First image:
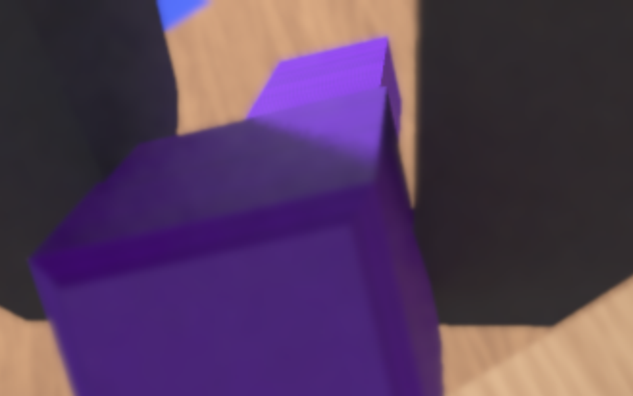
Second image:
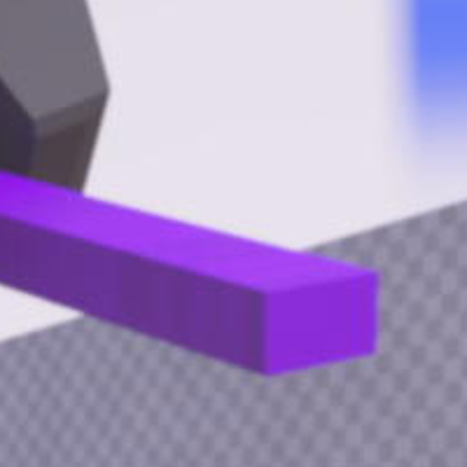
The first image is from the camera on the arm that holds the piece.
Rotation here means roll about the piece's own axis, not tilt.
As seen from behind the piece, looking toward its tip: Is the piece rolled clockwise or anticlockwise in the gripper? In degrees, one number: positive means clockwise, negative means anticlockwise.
-13
